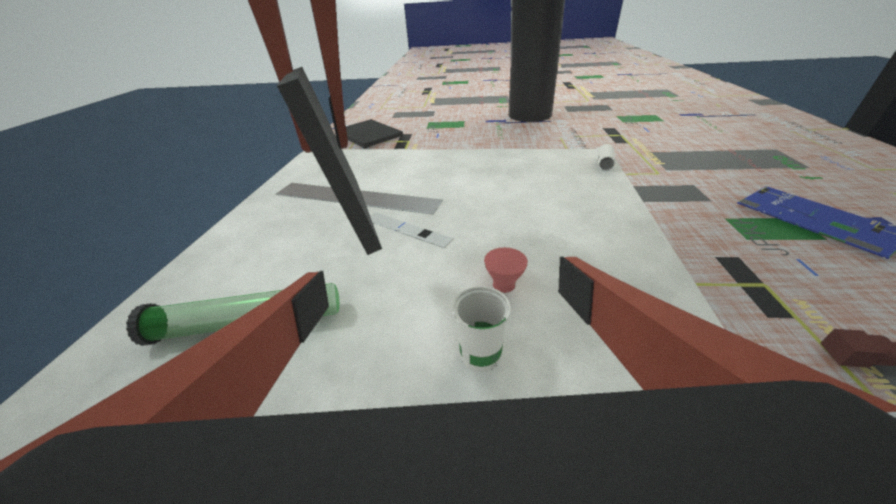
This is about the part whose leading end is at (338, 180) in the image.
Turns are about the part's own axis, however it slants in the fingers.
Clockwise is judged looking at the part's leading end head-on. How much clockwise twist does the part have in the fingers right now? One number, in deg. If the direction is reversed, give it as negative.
-14.6

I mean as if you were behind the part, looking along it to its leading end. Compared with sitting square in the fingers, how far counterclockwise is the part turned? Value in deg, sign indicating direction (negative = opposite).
-14.6

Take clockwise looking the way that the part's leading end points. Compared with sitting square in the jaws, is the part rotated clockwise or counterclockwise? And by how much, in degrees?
Clockwise, 14.6°

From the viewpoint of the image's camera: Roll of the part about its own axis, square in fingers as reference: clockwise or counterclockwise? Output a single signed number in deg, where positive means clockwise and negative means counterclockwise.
-14.6
